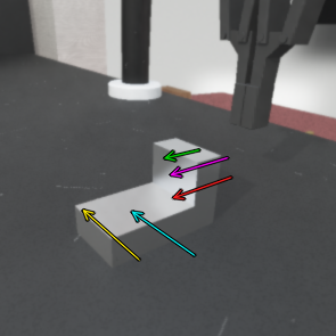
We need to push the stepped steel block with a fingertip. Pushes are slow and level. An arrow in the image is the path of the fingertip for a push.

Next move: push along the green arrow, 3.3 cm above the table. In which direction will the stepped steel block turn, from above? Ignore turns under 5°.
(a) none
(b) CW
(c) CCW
c
